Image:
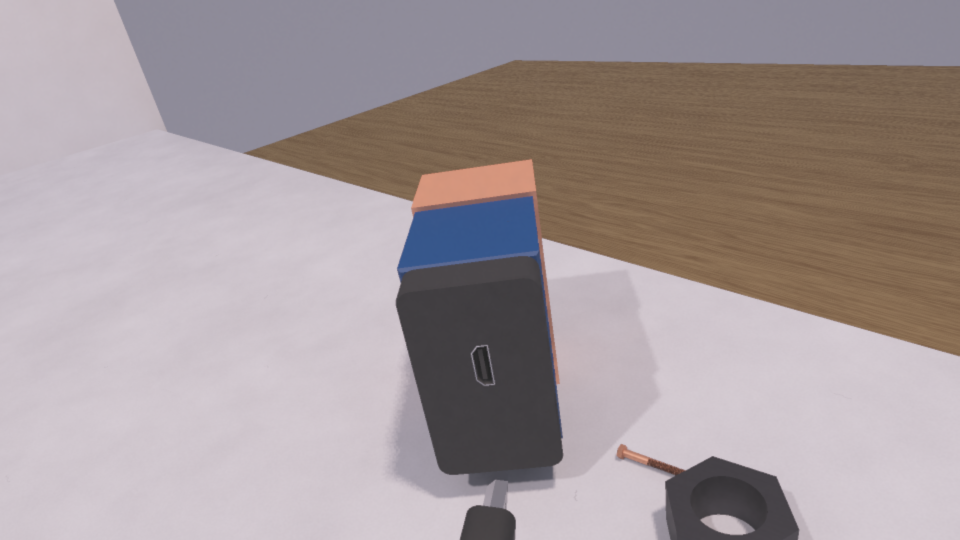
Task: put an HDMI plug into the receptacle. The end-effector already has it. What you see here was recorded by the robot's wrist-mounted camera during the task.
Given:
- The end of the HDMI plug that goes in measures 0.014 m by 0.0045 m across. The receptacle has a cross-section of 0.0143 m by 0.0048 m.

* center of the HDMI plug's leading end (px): [496, 504]
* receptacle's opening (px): [482, 366]
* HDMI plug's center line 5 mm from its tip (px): [493, 522]
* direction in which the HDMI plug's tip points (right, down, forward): [0.17, -0.37, 0.91]
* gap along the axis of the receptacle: 55.7 mm
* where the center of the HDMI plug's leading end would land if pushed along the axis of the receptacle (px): [498, 352]
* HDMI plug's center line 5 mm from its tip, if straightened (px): [496, 524]
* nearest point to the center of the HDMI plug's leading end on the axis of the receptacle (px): [475, 520]
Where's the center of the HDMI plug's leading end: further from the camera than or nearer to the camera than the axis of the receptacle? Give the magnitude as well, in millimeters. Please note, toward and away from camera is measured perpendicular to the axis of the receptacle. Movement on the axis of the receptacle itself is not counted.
5.2 mm nearer
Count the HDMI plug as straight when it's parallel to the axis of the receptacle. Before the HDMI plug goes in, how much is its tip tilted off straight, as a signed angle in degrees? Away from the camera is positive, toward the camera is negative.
+6°
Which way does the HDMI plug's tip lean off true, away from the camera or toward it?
Away
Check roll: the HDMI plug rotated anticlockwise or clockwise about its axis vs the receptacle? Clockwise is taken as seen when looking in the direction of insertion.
clockwise
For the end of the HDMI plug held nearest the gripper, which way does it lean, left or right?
left
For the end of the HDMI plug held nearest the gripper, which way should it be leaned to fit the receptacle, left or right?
right
